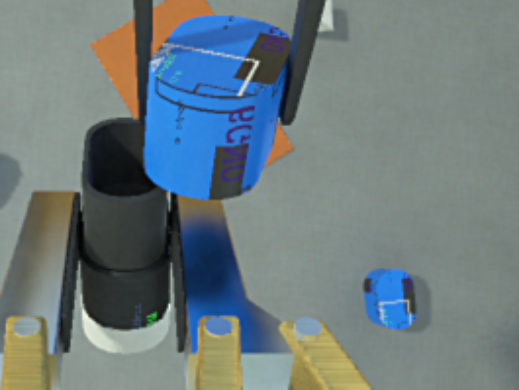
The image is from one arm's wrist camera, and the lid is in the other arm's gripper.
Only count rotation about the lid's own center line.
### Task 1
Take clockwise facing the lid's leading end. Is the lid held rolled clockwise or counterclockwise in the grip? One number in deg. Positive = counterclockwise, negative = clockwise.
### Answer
20
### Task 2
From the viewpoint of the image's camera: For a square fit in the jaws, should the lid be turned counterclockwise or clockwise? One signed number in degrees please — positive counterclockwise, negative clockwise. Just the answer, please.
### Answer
20
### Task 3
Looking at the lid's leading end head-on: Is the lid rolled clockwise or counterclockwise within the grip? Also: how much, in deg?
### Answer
Counterclockwise, 20°
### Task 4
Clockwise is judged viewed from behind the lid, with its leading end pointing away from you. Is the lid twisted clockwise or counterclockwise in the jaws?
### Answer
Clockwise
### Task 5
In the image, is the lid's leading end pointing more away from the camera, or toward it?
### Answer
Away
